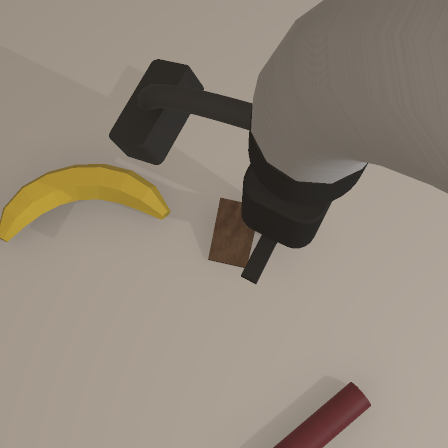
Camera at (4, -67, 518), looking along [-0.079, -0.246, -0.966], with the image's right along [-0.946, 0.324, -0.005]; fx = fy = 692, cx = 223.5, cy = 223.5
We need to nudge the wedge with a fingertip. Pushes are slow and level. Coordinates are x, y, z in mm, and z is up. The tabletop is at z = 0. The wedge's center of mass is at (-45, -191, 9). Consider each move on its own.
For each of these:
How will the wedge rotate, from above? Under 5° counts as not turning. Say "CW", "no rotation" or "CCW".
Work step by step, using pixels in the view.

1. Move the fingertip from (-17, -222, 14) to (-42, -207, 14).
Center of mass: (235, 227)
Path: (186, 199) to (224, 208)
Looking along the push, its line passes 12 mm left of the center of mass.
Pushing on the left turns it clockwise.
Answer: CW

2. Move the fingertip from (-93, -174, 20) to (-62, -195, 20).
Center of mass: (235, 227)
Path: (303, 224) to (254, 211)
Looking along the push, its line passes 13 mm right of the center of mass.
Pushing on the right turns it counterclockwise.
Answer: CCW

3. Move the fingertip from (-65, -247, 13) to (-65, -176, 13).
Center of mass: (235, 227)
Path: (235, 152) to (266, 236)
Looking along the push, its line passes 20 mm left of the center of mass.
Pushing on the left turns it clockwise.
Answer: CW
